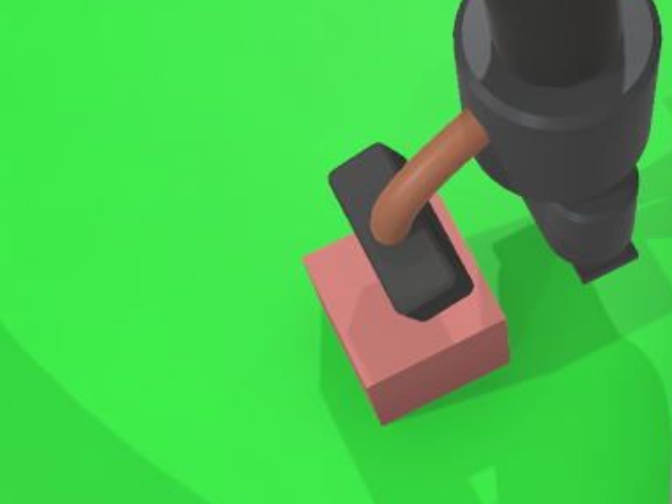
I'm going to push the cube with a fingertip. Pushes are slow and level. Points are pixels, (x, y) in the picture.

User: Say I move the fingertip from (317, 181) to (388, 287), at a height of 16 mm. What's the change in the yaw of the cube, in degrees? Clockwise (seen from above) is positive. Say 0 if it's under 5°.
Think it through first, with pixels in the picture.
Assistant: In the picture, it goes mostly down.
The center of mass is at (409, 311). Projected to the push's height, it's at (412, 321).
The push's line passes through the center of mass.
Pushing down, through the center of mass, slides it with almost no turn.
Answer: 0
